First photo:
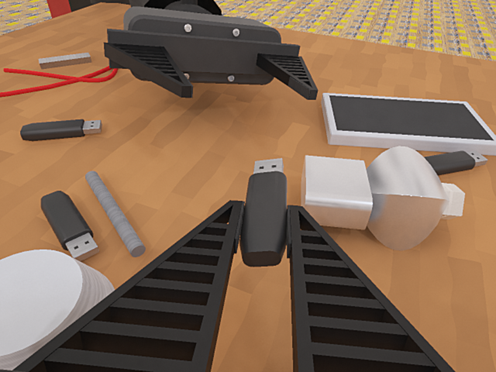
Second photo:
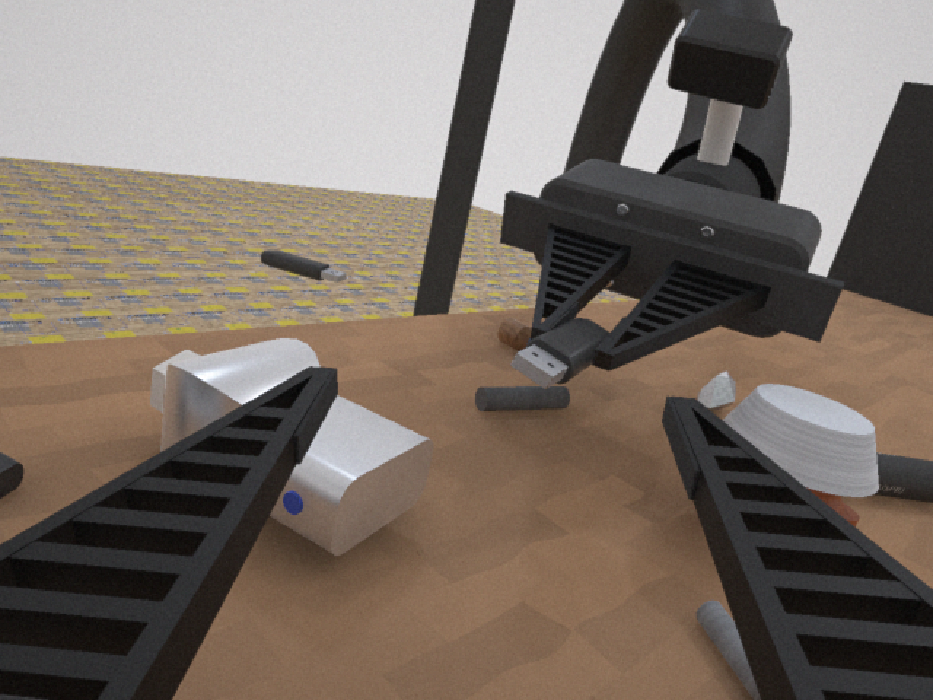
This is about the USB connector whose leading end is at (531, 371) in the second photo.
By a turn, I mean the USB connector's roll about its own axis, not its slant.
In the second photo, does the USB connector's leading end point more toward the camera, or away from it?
toward
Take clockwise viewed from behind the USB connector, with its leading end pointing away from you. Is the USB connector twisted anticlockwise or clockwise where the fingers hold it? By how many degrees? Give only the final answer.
13° anticlockwise
